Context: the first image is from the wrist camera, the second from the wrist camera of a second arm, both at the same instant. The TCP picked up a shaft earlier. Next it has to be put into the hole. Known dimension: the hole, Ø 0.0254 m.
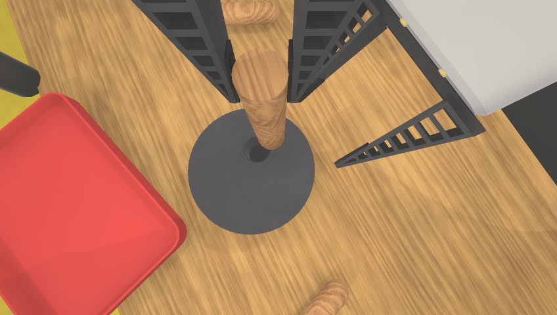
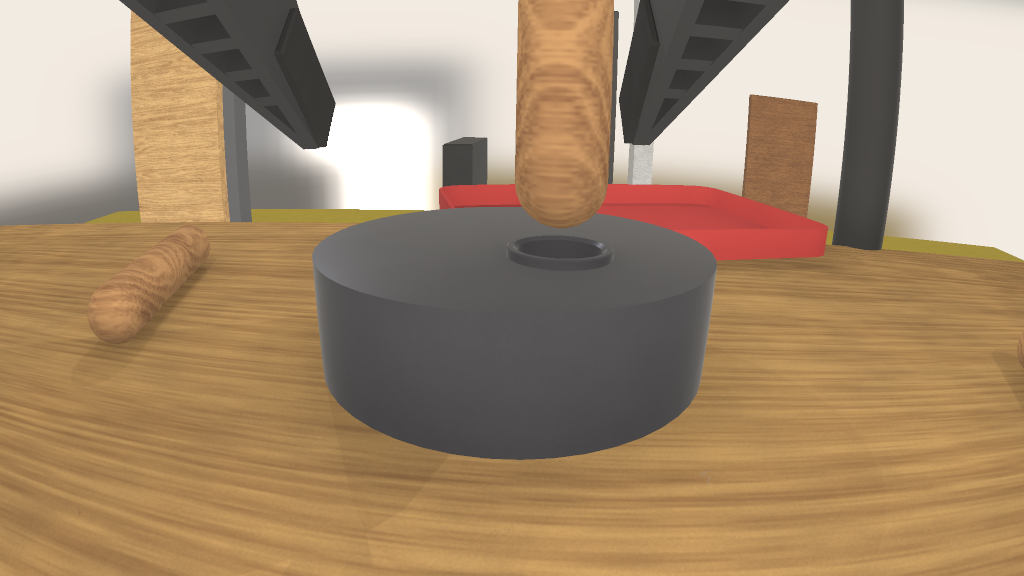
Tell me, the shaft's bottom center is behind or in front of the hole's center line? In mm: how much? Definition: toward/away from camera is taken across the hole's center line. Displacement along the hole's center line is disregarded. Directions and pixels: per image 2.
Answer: in front, 16.6 mm
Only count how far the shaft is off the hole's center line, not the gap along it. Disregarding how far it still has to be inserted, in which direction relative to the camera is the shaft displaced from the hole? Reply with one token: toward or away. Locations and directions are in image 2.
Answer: toward
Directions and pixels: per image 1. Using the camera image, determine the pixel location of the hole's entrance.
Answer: (257, 148)
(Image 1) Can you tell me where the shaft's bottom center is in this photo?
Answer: (271, 139)
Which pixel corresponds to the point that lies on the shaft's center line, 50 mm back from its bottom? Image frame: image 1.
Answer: (268, 123)
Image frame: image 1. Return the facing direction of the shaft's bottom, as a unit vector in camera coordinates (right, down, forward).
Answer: [0.01, 0.15, 0.99]
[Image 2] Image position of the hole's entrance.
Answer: (560, 246)
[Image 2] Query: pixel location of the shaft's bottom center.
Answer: (559, 226)
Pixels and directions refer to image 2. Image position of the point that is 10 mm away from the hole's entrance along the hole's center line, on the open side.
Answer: (561, 212)
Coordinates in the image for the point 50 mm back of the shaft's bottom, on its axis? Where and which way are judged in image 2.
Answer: (565, 33)
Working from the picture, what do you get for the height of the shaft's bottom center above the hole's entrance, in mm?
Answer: 9.4 mm
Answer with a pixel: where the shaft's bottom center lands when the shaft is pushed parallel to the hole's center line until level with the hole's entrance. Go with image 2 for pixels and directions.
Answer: (558, 261)
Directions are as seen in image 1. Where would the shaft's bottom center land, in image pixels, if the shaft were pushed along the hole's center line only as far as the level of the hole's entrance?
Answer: (272, 141)
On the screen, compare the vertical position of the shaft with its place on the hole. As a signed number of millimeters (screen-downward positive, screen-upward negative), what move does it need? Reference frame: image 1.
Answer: +7.2 mm
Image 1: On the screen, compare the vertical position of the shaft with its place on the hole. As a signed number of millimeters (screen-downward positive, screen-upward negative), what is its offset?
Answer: -7.2 mm
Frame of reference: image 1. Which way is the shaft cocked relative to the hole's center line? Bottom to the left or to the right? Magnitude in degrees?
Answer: 0°
